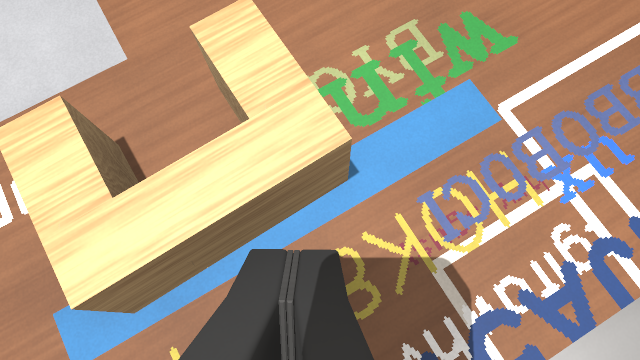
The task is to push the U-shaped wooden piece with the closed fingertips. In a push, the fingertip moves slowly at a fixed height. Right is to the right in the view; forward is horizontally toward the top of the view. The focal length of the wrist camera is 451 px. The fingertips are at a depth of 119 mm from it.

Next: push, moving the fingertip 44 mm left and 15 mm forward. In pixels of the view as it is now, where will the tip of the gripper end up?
[138, 227]

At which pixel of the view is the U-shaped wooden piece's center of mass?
[197, 170]

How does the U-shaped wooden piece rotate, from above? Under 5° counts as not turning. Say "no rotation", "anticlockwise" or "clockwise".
clockwise
